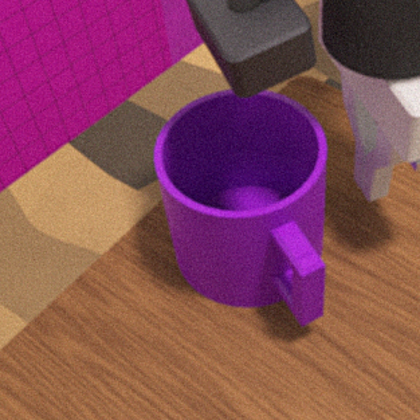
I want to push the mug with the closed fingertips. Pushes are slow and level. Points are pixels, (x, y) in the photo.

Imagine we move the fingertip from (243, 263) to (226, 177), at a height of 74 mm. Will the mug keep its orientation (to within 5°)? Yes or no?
No
